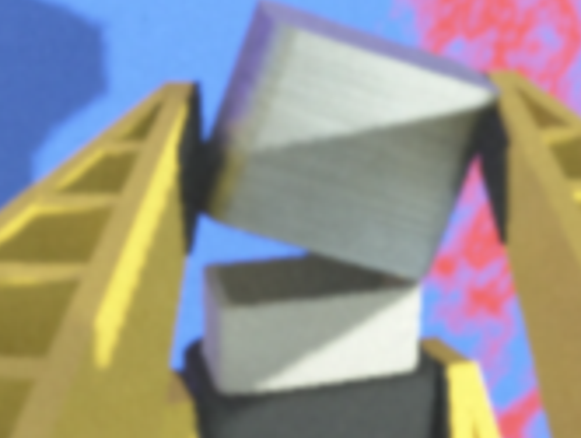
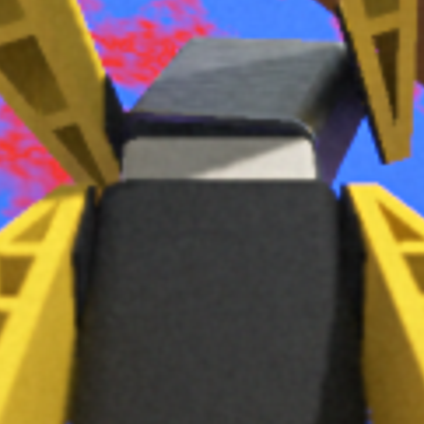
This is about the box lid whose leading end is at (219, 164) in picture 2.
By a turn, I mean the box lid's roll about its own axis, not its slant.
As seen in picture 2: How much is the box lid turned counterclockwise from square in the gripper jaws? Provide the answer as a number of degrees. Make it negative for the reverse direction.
-10.4
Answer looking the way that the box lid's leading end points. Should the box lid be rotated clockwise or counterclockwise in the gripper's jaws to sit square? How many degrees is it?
10.4 degrees clockwise
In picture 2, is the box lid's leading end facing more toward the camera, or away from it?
Toward
